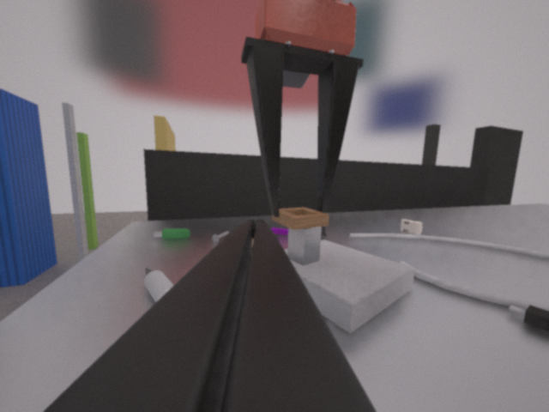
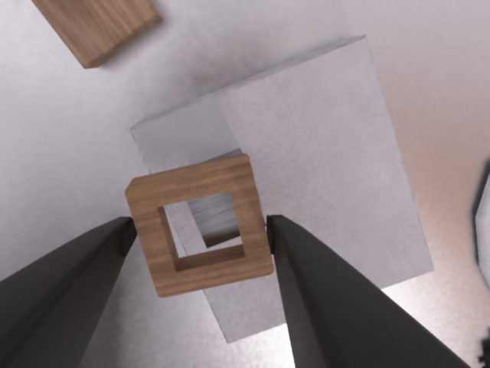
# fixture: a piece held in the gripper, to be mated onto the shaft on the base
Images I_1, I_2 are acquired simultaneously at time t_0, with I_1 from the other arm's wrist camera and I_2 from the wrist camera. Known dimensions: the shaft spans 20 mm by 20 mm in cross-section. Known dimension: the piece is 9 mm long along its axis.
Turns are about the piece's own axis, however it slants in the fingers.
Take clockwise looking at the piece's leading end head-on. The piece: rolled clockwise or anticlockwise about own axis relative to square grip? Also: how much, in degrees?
Clockwise, 12°
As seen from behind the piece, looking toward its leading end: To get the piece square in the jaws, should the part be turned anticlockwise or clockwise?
Clockwise
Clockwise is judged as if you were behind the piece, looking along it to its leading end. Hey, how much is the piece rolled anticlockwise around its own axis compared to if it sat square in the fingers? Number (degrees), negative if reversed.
+12
